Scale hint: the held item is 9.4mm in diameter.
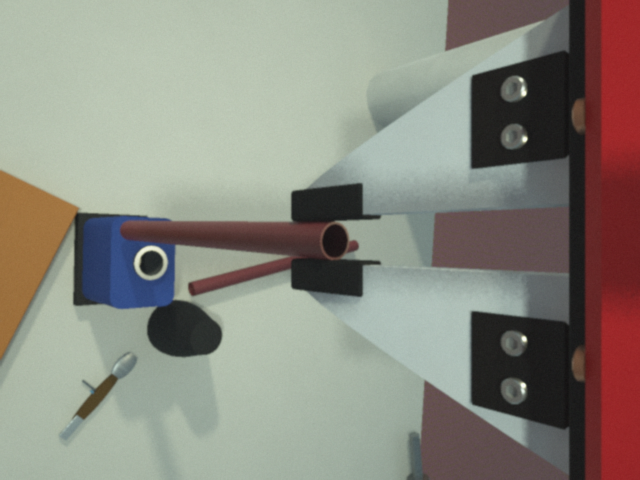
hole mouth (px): [151, 263]
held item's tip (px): [129, 230]
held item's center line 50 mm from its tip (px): [171, 232]
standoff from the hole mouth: 3.2 mm
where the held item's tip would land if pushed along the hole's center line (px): [127, 230]
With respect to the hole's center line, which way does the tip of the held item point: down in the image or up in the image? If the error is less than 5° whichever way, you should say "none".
none
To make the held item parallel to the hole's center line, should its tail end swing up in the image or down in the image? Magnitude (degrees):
up, 1°
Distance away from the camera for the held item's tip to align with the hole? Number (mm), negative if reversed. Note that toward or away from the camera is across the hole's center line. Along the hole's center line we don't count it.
12.9
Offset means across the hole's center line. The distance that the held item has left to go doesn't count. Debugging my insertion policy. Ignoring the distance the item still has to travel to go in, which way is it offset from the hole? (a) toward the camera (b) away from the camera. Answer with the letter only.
a
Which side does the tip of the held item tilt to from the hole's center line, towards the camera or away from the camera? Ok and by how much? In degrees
away, 2°
